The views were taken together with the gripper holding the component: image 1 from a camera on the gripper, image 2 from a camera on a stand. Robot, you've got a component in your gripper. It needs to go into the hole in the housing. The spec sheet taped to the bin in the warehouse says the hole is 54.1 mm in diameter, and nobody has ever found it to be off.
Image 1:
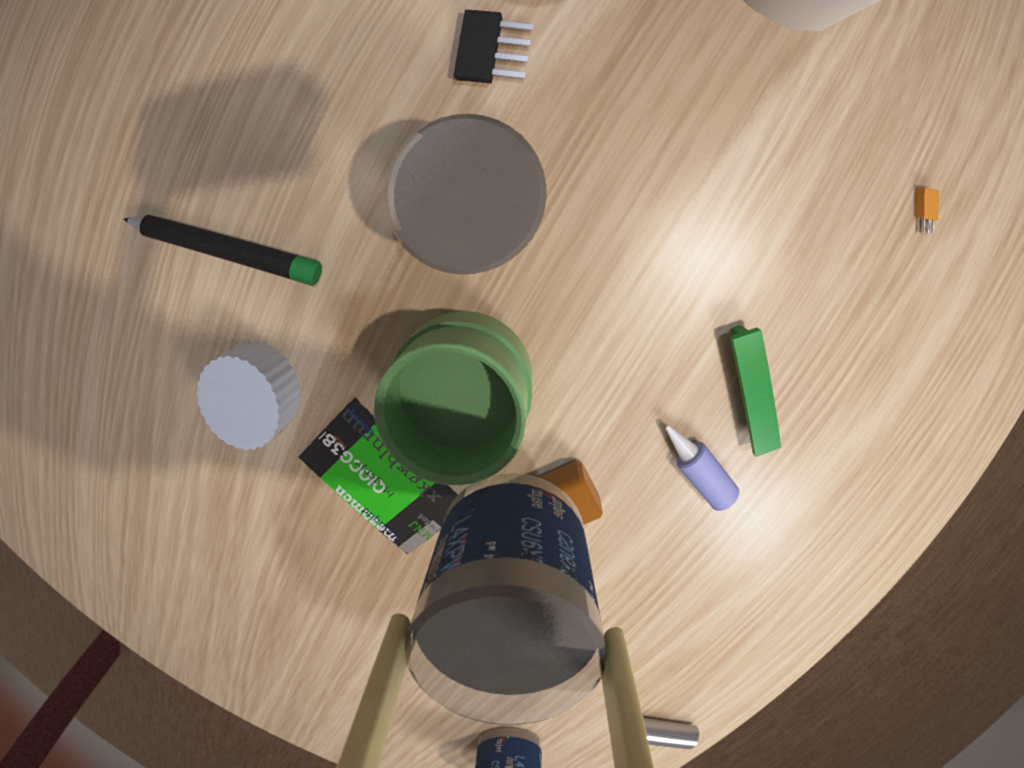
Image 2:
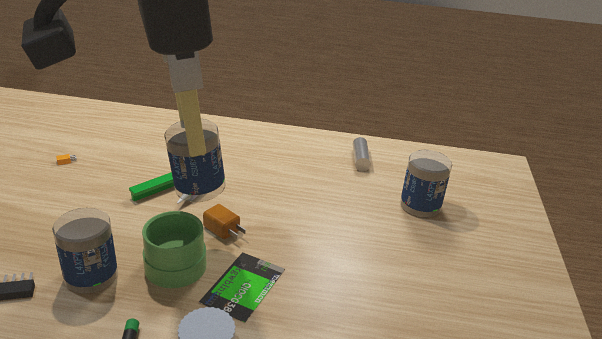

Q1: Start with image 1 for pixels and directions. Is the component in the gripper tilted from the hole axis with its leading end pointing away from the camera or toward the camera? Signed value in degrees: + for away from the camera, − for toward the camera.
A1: 6.0
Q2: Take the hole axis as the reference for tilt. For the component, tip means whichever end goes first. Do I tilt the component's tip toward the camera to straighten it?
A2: Yes.
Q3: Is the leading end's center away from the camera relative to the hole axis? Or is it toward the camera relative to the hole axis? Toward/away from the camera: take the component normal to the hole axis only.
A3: Away
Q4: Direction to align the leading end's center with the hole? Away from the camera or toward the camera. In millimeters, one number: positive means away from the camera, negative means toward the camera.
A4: -29
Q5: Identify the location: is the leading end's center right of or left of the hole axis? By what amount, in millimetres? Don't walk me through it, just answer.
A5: Right, 34 mm
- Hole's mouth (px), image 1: [448, 418]
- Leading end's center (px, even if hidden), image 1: [513, 534]
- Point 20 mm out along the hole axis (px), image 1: [438, 441]
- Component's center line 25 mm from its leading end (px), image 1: [510, 572]
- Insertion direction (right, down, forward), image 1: [0.04, -0.33, 0.94]
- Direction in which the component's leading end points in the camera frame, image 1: [0.02, -0.23, 0.97]
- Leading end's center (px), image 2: [200, 188]
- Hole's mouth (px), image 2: [173, 228]
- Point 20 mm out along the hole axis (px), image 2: [171, 213]
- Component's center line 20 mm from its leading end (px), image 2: [198, 172]
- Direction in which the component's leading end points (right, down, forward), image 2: [0.04, 0.83, 0.56]
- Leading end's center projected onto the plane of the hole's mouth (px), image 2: [201, 207]
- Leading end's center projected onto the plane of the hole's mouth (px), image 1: [516, 498]
